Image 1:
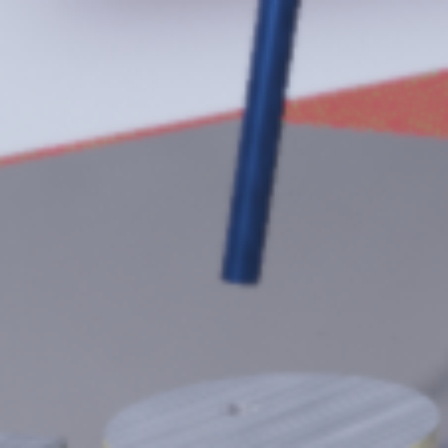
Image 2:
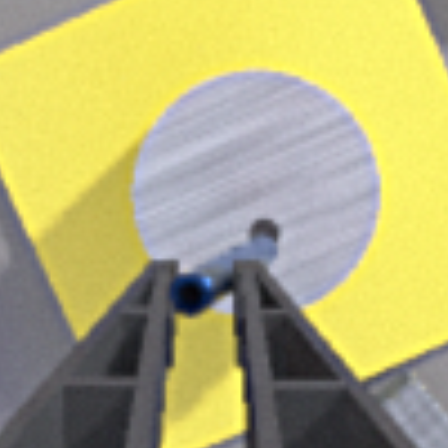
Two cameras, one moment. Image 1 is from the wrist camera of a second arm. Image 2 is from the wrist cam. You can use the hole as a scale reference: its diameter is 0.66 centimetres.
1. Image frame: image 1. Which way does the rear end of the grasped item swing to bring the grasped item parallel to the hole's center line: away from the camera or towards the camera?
Towards
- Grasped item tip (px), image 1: (239, 281)
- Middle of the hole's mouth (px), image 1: (238, 409)
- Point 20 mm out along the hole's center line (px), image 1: (234, 285)
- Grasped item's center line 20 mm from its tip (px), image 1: (258, 148)
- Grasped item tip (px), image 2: (261, 251)
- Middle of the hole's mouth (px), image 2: (264, 233)
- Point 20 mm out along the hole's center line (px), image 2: (269, 244)
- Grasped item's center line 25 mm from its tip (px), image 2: (242, 263)
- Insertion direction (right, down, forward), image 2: [-0.01, -0.13, 0.99]
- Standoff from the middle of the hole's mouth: 20.2 mm
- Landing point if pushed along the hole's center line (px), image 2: (257, 240)
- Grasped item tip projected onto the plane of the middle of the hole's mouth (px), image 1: (243, 405)
